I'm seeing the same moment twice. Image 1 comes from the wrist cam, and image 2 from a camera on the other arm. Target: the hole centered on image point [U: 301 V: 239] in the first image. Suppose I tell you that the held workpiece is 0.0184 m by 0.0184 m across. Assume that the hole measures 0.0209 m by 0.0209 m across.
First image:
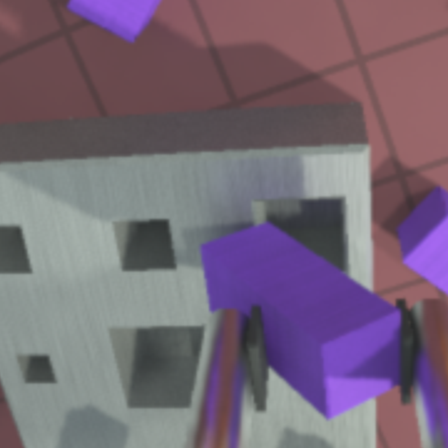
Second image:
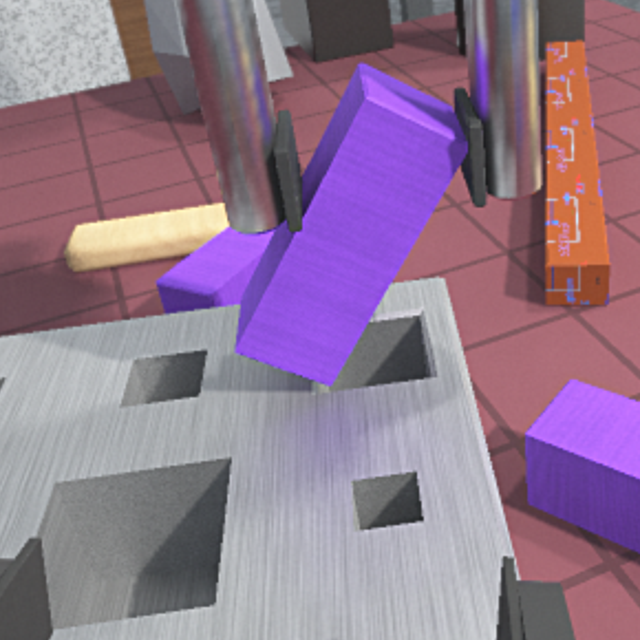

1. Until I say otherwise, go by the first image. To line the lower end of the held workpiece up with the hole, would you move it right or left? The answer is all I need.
right
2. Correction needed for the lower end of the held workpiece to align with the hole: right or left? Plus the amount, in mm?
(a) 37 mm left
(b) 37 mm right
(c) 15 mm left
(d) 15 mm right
d
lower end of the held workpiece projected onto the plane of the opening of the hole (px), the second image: (289, 369)
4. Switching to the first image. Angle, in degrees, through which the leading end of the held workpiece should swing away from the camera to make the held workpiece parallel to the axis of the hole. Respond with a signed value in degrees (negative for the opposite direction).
-8.1
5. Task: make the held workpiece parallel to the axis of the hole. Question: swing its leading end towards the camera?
yes
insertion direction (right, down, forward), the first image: [-0.04, -0.42, 0.91]
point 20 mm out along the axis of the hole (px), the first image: (300, 283)
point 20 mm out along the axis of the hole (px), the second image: (357, 259)
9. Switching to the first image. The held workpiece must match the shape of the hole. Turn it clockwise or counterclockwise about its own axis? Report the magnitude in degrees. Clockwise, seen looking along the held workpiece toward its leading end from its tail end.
0.0°
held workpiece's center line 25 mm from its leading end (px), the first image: (292, 310)
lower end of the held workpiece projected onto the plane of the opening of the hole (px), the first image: (239, 252)
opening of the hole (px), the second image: (371, 348)
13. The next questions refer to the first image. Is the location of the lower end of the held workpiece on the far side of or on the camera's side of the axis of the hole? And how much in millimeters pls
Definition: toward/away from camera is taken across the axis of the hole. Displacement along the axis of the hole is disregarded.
6 mm to the far side
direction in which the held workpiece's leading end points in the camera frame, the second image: [-0.47, 0.79, 0.38]
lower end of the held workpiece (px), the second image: (283, 342)
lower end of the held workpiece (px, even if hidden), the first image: (237, 266)
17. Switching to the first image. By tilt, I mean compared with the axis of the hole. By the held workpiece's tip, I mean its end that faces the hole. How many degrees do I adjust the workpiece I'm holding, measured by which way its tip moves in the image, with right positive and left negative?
33.0°
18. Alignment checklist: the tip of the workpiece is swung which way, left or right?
left
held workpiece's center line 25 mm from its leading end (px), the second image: (343, 232)
